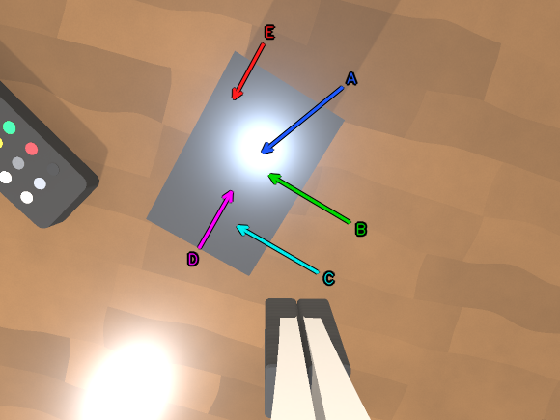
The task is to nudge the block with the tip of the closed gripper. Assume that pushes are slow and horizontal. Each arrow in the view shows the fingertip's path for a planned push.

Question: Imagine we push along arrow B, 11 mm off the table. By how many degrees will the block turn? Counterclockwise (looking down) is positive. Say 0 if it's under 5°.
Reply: 0
